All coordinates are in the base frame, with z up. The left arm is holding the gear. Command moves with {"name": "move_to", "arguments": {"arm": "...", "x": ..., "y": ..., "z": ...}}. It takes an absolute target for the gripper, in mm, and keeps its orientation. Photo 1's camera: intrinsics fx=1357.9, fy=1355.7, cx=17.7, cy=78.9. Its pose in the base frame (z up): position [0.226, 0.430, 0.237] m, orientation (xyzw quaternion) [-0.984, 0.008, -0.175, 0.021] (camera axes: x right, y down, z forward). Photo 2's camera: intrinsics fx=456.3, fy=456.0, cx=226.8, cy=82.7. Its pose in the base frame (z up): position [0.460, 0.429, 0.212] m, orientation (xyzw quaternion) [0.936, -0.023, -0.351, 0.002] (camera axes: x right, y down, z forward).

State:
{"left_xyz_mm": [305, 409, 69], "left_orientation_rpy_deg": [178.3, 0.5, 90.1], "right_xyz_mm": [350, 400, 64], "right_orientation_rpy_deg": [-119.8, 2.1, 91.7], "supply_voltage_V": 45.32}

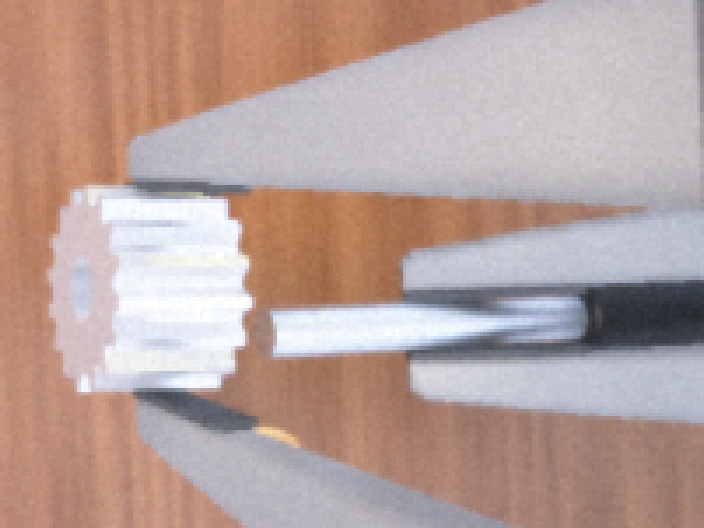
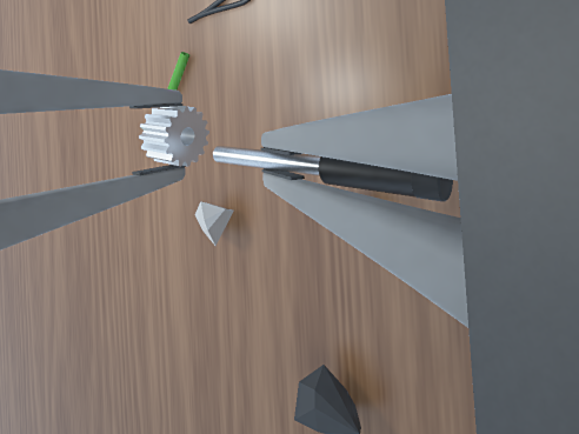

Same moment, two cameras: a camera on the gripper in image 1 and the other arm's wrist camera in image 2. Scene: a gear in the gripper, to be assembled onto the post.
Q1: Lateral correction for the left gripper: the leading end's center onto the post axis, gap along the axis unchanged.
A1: {"name": "move_to", "arguments": {"arm": "left", "x": 305, "y": 401, "z": 62}}
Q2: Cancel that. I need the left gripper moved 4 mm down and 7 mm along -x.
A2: {"name": "move_to", "arguments": {"arm": "left", "x": 298, "y": 409, "z": 65}}
